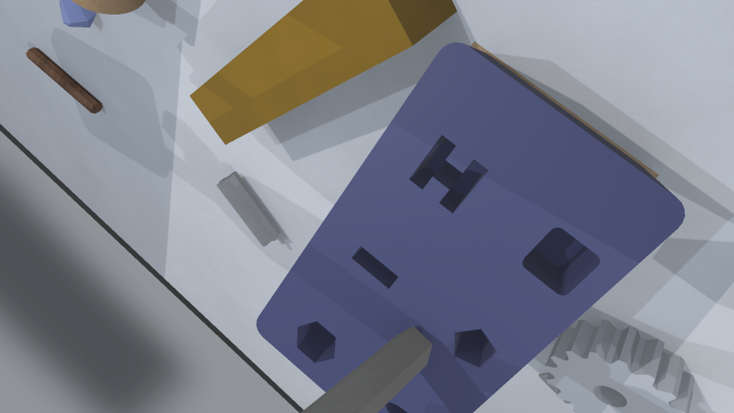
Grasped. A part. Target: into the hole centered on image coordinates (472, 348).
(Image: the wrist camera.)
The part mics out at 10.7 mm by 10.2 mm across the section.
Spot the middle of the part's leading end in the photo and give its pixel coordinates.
(415, 345)
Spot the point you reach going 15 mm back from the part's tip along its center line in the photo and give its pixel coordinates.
(381, 374)
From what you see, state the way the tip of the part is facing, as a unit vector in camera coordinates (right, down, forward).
[0.61, -0.24, 0.75]
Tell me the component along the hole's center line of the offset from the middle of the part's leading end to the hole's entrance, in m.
0.0018
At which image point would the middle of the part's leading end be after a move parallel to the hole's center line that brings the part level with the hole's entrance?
(416, 342)
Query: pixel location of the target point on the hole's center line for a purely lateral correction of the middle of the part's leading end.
(471, 351)
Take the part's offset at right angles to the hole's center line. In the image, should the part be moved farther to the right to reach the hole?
Yes
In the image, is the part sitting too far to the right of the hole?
No
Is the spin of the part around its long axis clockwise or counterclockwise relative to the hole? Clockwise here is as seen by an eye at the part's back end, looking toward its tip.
Counterclockwise
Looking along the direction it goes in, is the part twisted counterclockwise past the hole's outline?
Yes.
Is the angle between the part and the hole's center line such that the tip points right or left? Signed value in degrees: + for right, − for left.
17
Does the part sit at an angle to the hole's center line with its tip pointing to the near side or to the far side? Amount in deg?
7° to the near side
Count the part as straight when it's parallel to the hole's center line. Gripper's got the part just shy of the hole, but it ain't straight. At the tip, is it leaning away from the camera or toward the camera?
Toward
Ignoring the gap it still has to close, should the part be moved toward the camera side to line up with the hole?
Yes
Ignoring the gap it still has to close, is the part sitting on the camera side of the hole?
No
